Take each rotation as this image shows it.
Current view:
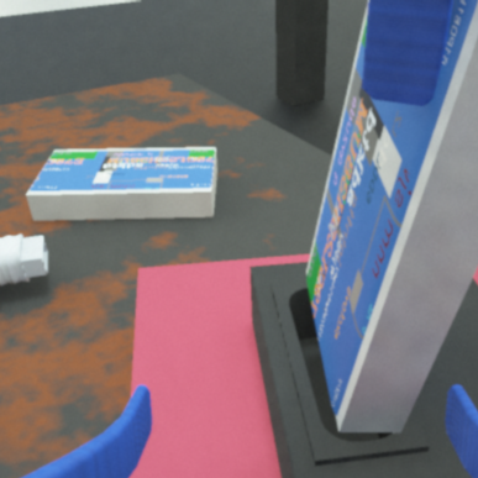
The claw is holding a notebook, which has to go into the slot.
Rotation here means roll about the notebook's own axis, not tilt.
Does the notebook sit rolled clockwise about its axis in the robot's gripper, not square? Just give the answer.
no
